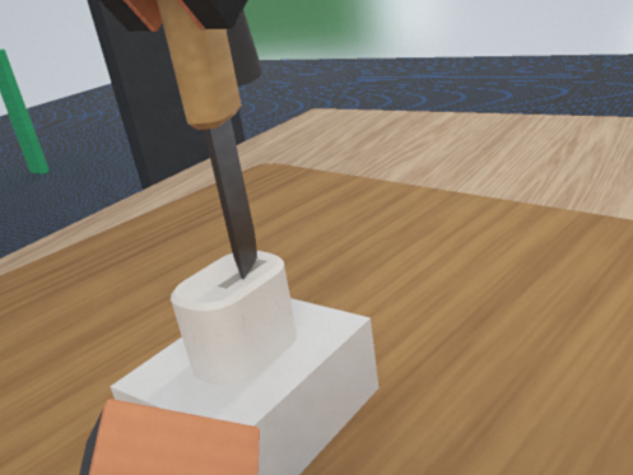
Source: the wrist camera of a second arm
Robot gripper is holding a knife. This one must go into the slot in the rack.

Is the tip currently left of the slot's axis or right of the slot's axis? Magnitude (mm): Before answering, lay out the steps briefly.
Tip at (249, 268), slot at (243, 273)
Gap along the axis ≈ 1.1 mm
Pushed straight in, it lands at (250, 271)
Its miss has a component of 7.6 px right
Scale that way ≈ 3.28 px/mm
Offset = 7.6 / 3.28 = 2.3 mm
=> right, 2.3 mm
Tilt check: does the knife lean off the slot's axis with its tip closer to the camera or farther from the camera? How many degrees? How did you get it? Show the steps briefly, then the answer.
Tip at (249, 268)
50 mm back along its center line: (213, 104)
If it were straight, that would be at (213, 105)
The difference has a component of 1.2 px farther from the camera
At about 0.75 px/mm, that's 1.2 / 0.75 = 1.6 mm
Its tail end leans asin(1.6 / 50) = 2° that way, so its tip points closer to the camera
=> closer, 2°
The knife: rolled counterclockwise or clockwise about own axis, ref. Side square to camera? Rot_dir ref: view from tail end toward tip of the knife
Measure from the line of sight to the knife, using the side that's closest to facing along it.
clockwise
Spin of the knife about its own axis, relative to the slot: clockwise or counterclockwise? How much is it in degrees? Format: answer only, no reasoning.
counterclockwise, 26°
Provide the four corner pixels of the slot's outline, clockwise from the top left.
(216, 286), (258, 259), (268, 261), (226, 288)
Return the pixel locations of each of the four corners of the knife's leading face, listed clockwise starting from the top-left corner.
(254, 258), (257, 258), (244, 279), (241, 279)
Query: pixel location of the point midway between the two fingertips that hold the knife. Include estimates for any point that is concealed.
(194, 4)
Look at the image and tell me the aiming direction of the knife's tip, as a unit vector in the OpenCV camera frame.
[0.11, 0.88, 0.46]
